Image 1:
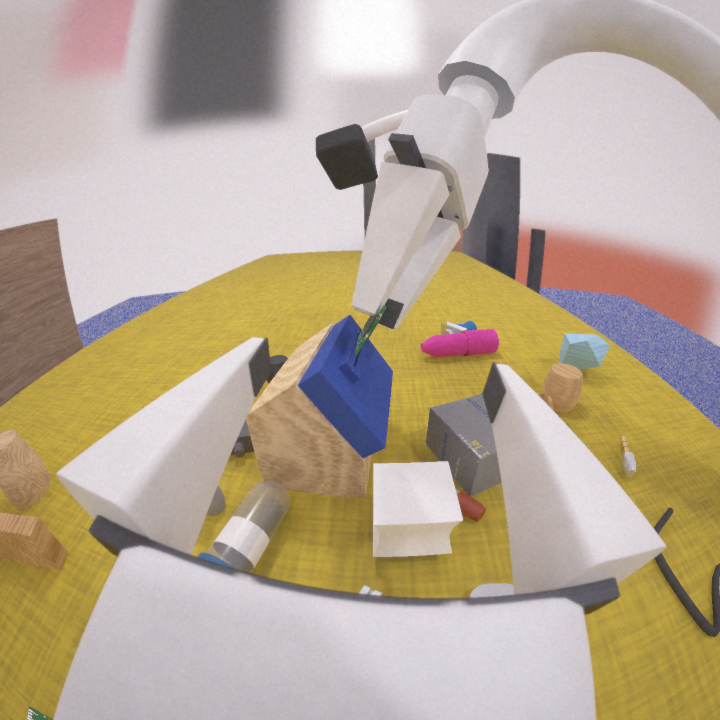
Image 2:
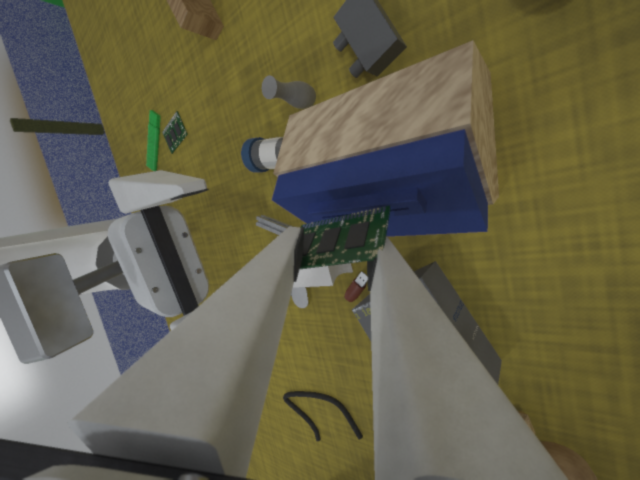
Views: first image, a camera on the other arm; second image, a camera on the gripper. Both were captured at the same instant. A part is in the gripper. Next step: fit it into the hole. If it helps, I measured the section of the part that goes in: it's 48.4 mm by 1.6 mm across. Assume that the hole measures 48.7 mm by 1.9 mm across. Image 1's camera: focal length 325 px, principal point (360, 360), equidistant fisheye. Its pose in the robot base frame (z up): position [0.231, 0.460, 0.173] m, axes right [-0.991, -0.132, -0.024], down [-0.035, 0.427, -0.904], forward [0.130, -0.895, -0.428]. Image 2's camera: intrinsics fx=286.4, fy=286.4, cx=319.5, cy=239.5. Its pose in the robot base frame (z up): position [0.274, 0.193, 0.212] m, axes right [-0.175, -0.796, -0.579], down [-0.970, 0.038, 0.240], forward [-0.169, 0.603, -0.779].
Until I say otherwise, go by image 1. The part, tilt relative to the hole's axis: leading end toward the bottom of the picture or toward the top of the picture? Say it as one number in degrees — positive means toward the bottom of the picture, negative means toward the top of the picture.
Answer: 25
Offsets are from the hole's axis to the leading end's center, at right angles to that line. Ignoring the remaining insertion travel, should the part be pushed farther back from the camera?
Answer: Yes.
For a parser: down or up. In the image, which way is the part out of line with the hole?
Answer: up
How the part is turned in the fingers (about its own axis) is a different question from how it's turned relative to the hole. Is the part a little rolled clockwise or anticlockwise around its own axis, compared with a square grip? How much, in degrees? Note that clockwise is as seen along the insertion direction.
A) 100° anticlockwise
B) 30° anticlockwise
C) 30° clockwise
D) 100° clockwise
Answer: B
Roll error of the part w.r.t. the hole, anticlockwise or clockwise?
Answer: Clockwise
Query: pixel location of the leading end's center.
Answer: (357, 344)
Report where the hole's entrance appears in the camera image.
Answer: (359, 350)
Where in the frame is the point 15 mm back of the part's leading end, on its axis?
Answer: (370, 324)
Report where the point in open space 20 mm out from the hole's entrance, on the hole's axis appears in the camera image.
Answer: (384, 334)
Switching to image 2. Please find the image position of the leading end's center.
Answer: (342, 216)
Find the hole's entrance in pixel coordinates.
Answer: (361, 213)
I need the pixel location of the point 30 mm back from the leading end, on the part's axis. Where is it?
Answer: (327, 262)
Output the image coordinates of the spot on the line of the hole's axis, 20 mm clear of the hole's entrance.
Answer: (354, 251)
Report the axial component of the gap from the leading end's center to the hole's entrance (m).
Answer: 0.0040 m
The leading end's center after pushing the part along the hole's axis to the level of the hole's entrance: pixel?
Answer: (343, 209)
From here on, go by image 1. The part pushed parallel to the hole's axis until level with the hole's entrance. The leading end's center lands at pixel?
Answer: (353, 347)
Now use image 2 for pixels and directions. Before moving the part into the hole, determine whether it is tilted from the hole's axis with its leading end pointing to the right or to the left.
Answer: Right
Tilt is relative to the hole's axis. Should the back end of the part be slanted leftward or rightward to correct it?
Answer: It should be slanted rightward.
